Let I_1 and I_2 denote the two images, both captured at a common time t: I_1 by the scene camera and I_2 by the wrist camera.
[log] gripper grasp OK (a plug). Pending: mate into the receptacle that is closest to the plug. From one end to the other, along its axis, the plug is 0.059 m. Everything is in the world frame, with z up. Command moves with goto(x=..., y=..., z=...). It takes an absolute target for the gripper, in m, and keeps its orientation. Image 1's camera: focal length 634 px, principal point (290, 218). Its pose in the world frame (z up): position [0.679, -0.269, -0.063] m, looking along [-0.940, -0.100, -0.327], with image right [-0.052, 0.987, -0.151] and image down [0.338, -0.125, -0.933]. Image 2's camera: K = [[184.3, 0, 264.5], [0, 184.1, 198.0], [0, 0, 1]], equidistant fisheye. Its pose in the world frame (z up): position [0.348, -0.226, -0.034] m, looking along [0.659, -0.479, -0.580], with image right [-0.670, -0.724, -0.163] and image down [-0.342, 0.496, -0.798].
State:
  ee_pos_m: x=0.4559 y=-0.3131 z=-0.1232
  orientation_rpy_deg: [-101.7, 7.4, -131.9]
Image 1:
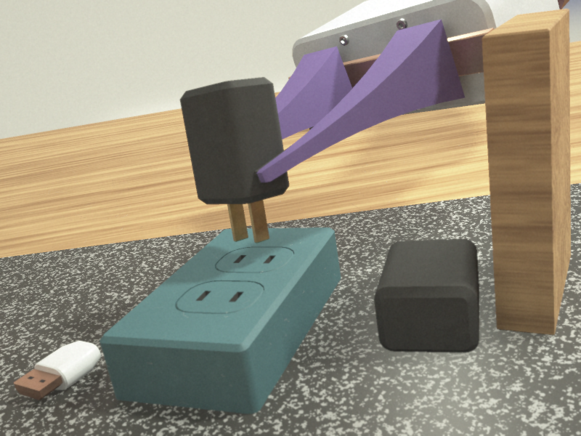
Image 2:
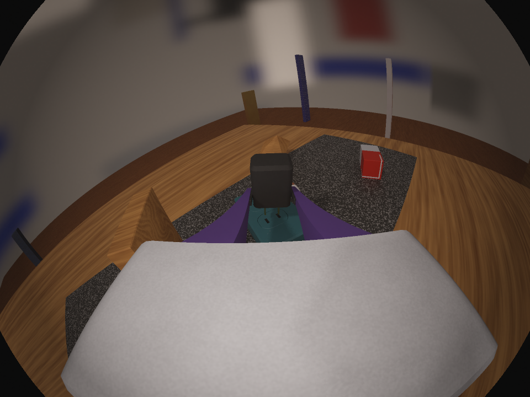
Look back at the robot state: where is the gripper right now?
x=0.4559 y=-0.3131 z=-0.1232
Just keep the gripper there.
goto(x=0.4559, y=-0.3131, z=-0.1232)
